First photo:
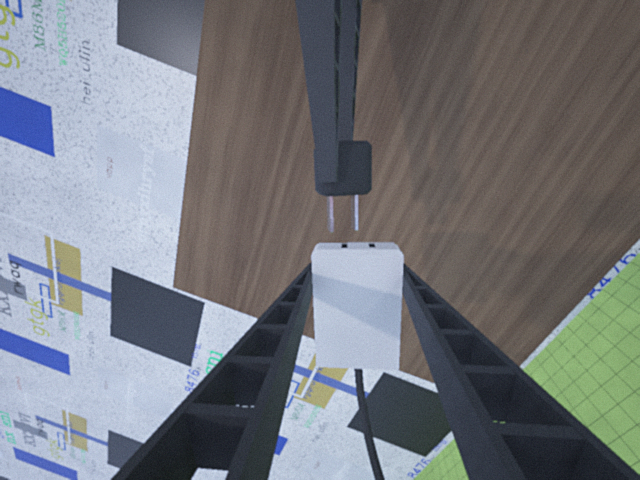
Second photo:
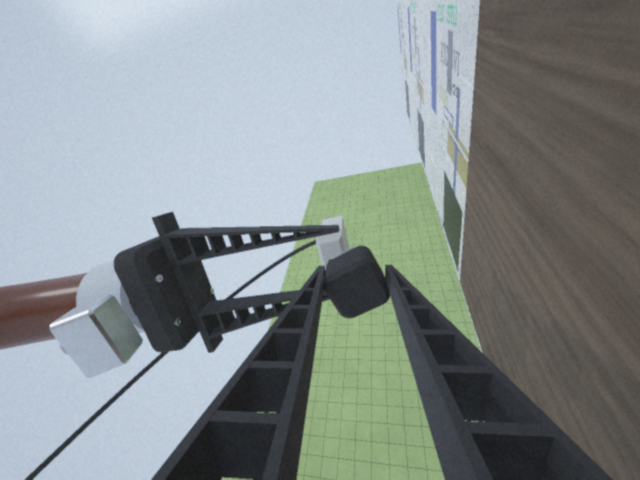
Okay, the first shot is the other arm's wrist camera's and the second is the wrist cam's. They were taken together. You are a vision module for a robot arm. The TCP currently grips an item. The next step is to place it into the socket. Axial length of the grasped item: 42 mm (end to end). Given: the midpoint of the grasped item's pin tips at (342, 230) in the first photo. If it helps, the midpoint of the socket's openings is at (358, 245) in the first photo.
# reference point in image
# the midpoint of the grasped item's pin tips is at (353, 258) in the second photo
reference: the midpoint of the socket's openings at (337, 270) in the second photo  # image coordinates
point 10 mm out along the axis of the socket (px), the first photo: (358, 224)
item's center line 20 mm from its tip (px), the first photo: (342, 190)
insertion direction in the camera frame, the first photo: [0.03, 0.97, 0.24]
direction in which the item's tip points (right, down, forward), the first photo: [0.04, 0.97, 0.24]
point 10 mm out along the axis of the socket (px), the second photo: (336, 276)
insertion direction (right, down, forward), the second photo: [0.09, -0.29, 0.95]
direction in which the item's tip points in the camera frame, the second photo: [0.09, -0.29, 0.95]
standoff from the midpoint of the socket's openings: 4.7 mm
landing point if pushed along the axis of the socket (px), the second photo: (353, 255)
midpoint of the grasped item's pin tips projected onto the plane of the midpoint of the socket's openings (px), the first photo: (342, 239)

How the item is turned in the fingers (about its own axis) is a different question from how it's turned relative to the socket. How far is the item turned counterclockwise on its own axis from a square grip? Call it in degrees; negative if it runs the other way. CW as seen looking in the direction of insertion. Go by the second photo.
28

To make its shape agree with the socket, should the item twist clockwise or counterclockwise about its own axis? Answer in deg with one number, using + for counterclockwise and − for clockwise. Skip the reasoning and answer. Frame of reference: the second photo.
-17

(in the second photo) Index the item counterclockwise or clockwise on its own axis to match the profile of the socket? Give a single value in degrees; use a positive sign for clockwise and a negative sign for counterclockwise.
17

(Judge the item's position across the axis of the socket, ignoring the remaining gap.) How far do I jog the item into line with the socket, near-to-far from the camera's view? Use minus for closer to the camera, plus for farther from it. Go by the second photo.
+9.6 mm

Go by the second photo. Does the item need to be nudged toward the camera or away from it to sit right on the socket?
Away from it

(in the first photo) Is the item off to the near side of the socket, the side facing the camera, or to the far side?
far

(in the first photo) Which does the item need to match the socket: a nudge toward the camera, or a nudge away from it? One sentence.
It needs a nudge toward the camera.
